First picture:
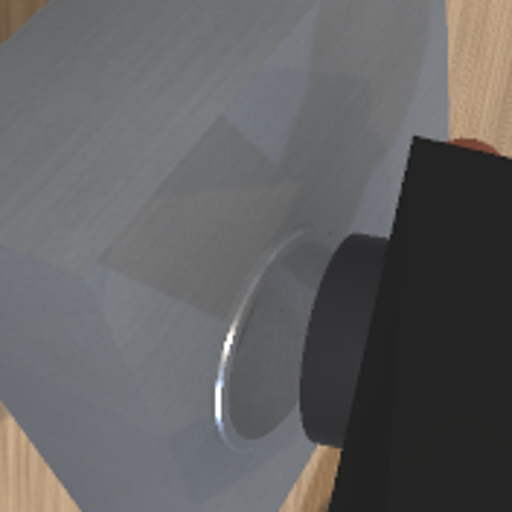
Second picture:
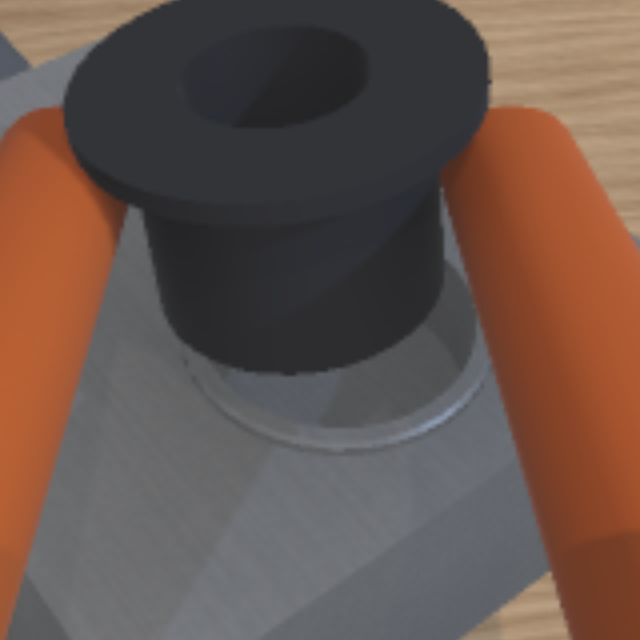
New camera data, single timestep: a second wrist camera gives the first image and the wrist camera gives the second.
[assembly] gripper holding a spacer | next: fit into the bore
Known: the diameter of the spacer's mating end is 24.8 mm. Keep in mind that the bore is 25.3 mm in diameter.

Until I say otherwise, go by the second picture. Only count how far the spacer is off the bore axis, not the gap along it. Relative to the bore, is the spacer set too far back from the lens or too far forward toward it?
Too far forward toward the lens, 1.7 mm.
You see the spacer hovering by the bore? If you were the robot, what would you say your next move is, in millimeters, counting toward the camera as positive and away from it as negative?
-1.7 mm
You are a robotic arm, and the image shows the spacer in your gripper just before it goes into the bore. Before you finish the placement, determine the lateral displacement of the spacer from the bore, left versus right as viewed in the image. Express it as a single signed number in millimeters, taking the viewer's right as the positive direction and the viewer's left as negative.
-3.3 mm
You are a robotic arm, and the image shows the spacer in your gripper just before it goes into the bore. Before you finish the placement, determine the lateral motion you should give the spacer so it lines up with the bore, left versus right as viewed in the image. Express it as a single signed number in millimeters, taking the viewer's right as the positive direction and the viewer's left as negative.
+3.3 mm
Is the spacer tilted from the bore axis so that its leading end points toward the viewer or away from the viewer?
Toward
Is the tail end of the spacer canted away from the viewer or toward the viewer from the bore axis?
Away
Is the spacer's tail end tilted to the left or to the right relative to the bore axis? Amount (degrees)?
Left, 6.5 deg
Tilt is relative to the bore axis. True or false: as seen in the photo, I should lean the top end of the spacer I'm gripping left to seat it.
False
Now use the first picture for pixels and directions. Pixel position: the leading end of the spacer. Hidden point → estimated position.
(339, 338)
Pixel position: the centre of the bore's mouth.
(287, 341)
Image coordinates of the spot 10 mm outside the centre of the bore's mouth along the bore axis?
(361, 368)
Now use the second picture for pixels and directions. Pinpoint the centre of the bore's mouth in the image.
(337, 314)
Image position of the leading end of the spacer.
(301, 273)
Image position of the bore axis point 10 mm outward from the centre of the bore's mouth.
(340, 237)
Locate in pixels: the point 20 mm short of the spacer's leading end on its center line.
(275, 78)
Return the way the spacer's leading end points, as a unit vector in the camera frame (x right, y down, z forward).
[0.11, 0.82, 0.56]
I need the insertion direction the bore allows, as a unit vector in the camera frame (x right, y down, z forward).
[0.00, 0.75, 0.66]
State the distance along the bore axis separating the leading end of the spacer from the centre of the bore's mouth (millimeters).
7.2 mm
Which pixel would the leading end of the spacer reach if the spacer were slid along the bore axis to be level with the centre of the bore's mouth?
(300, 328)
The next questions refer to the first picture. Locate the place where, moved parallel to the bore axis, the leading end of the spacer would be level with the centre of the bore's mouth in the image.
(285, 318)
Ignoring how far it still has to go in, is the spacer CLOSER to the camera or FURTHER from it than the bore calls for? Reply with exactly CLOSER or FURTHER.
CLOSER
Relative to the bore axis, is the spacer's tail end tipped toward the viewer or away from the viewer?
Away
